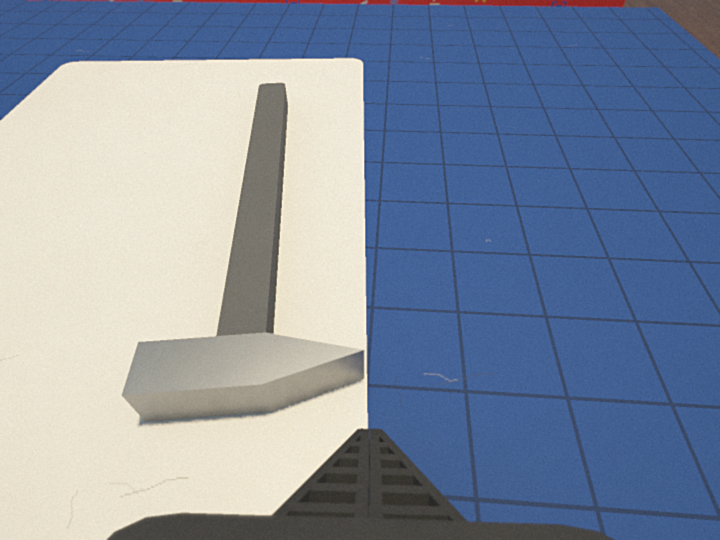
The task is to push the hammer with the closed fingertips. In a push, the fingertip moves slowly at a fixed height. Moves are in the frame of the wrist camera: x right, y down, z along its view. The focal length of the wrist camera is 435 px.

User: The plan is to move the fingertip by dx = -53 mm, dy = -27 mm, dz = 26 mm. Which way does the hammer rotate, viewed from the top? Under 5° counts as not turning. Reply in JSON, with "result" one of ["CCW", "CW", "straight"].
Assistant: {"result": "straight"}

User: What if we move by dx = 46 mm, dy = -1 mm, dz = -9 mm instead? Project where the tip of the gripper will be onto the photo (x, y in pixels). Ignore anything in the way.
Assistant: [496, 449]

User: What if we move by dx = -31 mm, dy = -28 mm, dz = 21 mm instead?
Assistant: [297, 355]

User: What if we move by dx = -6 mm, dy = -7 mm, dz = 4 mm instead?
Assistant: [355, 420]
